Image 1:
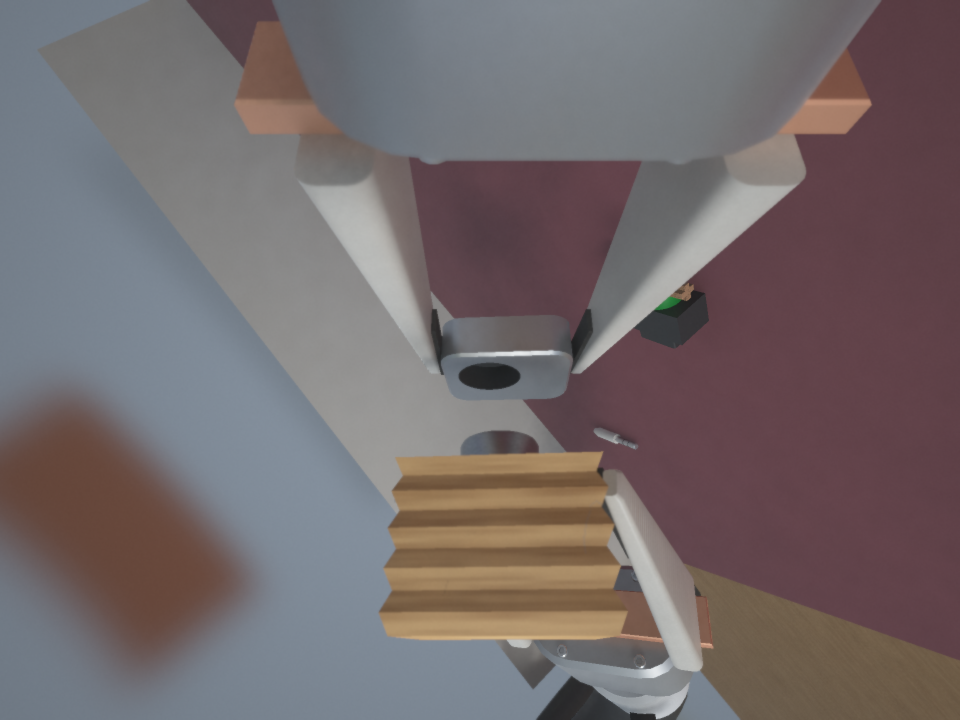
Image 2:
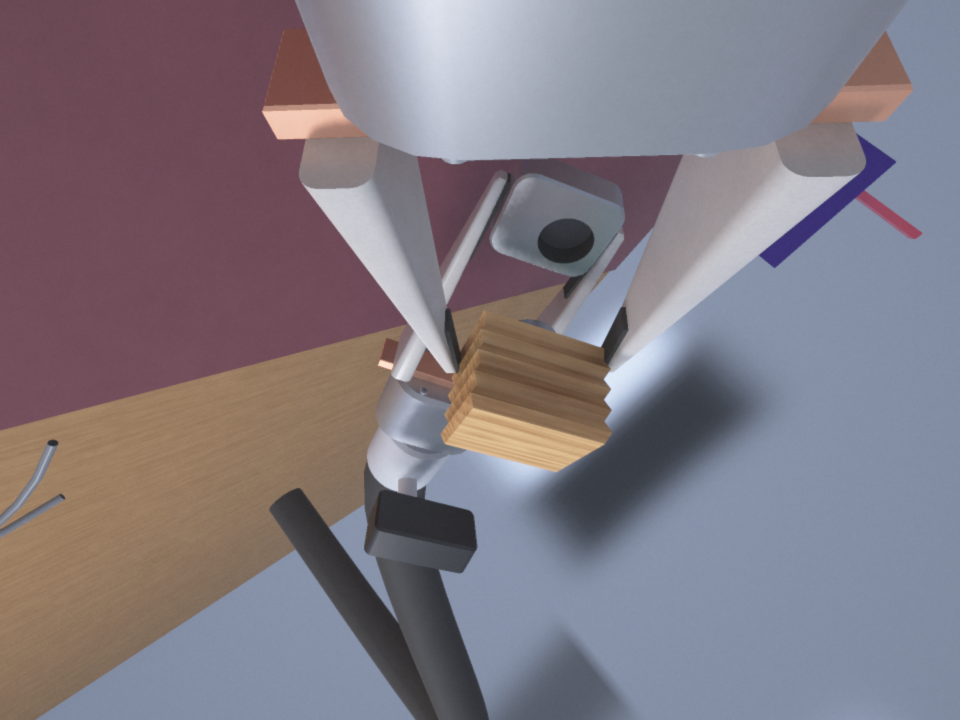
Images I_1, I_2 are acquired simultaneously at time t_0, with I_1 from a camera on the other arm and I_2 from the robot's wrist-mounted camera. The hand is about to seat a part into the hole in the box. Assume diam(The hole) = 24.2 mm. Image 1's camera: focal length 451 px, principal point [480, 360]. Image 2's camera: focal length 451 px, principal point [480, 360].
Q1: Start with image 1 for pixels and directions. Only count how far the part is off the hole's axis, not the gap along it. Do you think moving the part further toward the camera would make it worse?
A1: Yes
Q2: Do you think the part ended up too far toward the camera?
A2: Yes
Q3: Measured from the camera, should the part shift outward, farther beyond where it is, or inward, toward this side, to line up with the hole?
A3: Outward
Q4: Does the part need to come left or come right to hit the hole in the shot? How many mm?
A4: Left, 3.3 mm
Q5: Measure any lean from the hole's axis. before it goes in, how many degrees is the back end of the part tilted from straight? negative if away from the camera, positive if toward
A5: +5°
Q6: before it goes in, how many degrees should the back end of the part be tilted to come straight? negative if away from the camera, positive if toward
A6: -5°
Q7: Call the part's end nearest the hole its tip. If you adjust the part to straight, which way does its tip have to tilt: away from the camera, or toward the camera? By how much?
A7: Toward the camera, 5 degrees
